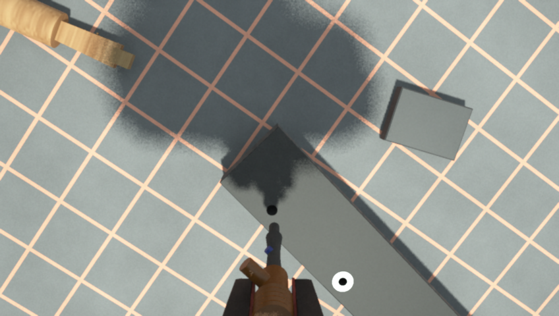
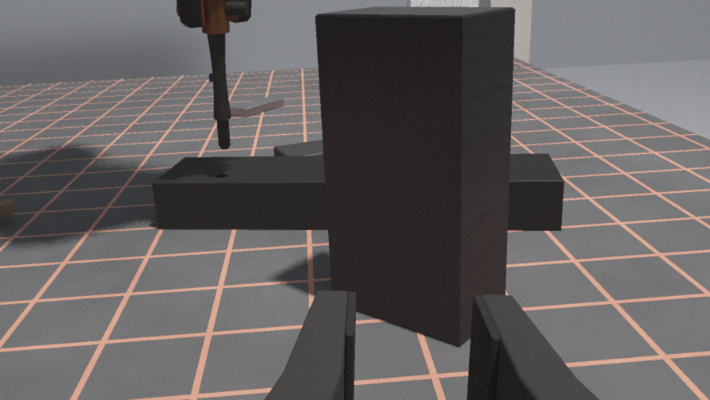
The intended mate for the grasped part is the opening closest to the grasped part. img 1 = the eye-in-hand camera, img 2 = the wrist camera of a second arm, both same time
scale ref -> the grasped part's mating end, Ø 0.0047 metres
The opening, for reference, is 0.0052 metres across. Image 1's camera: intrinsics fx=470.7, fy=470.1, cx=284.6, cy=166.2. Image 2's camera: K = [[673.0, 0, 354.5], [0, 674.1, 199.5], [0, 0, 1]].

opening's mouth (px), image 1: x=272, y=210
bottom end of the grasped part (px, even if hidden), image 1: x=274, y=225
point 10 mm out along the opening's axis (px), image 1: x=272, y=216
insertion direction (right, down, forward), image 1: [-0.04, -0.17, 0.98]
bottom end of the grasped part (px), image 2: x=224, y=148
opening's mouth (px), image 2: x=221, y=175
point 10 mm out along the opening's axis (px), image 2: x=218, y=152
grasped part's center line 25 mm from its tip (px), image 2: x=220, y=87
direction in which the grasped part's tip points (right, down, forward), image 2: [-0.01, 0.91, 0.42]
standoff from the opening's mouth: 12 mm
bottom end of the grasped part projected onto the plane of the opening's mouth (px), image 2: x=227, y=177
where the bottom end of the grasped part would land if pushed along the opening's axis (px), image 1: x=273, y=218
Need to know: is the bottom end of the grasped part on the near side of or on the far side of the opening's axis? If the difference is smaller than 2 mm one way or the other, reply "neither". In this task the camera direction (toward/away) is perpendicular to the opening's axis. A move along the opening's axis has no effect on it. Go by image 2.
near side
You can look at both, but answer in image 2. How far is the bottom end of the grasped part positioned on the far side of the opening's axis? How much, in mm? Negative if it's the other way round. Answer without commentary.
-3
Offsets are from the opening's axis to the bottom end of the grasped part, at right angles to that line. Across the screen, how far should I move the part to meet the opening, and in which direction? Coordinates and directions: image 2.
3 mm to the left
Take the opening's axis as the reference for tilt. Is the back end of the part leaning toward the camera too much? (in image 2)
Yes
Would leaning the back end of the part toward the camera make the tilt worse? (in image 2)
Yes
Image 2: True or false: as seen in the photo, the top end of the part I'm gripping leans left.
False
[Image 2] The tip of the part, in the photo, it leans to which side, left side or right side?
left
